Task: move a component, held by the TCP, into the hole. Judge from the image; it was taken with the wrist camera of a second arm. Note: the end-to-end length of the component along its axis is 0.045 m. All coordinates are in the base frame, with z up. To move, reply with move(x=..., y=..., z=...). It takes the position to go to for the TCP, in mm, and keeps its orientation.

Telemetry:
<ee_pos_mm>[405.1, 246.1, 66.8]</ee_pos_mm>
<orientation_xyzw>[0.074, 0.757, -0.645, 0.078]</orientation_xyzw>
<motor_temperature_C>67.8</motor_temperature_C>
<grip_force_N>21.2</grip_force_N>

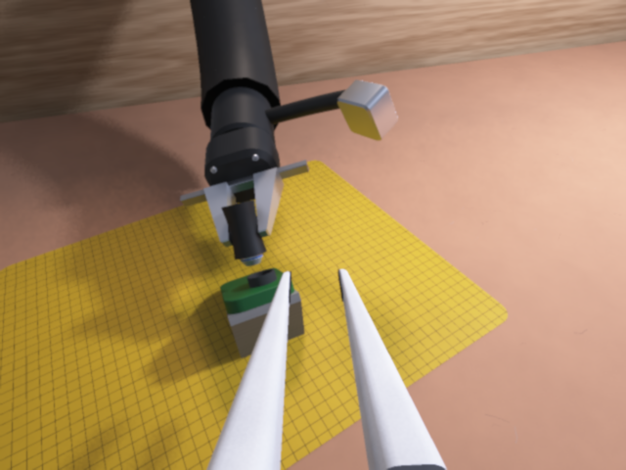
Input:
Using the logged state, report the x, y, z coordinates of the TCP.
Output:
[405.1, 246.1, 66.8]
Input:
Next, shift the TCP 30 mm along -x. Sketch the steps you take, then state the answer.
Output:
Now at [405.1, 246.1, 66.8]
Move by [-30.0, 0.0, 0.0]
x: 405.1 - 30.0 = 375.1
y: 246.1 + 0.0 = 246.1
z: 66.8 + 0.0 = 66.8
=> move(x=375.1, y=246.1, z=66.8)
